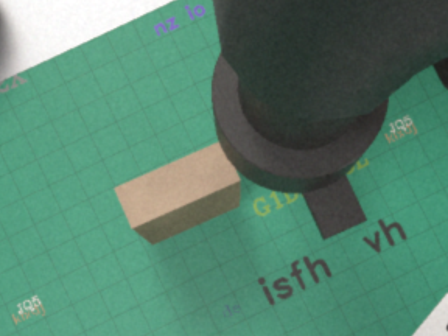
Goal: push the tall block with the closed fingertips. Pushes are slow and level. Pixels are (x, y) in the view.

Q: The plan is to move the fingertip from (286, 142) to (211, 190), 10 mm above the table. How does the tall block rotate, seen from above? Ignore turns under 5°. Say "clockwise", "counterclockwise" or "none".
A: none
